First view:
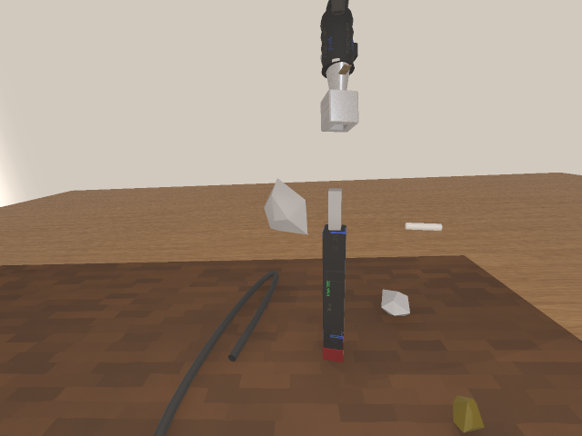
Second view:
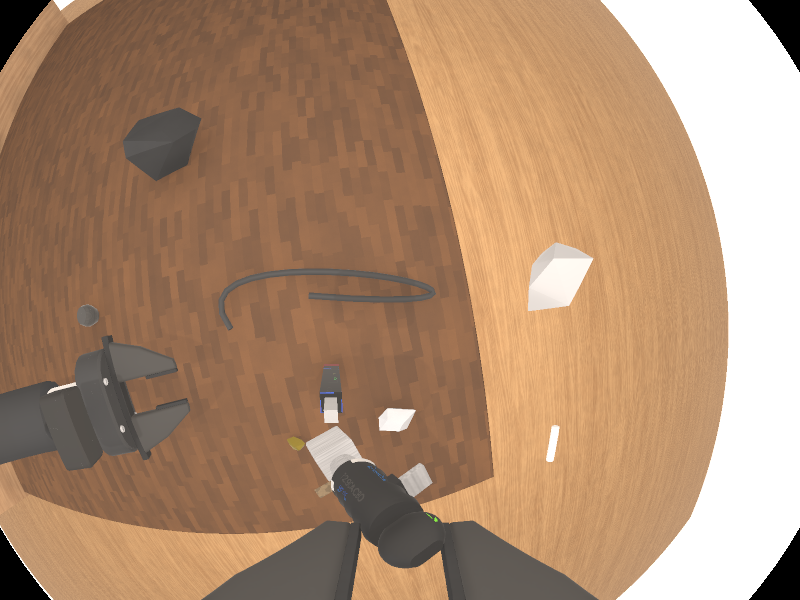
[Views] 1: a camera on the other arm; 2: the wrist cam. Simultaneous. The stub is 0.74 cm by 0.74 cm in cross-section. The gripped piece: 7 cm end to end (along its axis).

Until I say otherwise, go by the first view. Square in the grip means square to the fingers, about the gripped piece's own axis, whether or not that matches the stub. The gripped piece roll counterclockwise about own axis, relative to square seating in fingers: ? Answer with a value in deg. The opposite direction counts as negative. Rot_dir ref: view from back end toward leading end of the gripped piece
25

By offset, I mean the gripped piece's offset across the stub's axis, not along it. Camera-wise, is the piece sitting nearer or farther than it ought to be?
nearer

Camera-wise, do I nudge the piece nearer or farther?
farther

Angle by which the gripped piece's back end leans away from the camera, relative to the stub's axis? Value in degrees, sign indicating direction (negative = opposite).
17

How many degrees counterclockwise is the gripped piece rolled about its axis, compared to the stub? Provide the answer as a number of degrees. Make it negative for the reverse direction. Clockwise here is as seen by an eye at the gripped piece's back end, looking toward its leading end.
23

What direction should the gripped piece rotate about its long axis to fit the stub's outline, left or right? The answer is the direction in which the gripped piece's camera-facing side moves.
Left

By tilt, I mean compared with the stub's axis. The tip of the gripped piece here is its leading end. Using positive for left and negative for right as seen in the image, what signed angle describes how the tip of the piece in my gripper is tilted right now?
-2°

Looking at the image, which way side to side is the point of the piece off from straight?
Right

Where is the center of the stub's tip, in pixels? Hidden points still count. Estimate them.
(335, 189)

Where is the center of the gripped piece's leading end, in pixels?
(339, 127)

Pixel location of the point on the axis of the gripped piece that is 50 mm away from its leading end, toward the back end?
(336, 32)

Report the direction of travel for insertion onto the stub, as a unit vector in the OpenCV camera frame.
[0.04, 0.95, 0.30]

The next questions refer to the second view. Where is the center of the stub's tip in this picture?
(331, 416)

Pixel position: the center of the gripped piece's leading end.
(329, 448)

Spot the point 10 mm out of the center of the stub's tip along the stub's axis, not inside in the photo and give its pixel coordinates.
(331, 423)

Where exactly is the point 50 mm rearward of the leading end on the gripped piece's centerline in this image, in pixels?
(384, 512)

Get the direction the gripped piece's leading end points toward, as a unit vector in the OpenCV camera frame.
[-0.50, 0.09, 0.86]

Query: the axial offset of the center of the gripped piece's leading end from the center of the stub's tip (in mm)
34 mm

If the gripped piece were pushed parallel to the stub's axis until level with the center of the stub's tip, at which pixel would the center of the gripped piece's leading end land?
(329, 419)

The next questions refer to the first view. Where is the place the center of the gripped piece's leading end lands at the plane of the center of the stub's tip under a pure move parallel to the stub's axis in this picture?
(338, 190)

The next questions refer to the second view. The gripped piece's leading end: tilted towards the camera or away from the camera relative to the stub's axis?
Away

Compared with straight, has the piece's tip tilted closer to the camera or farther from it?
Farther from the camera.
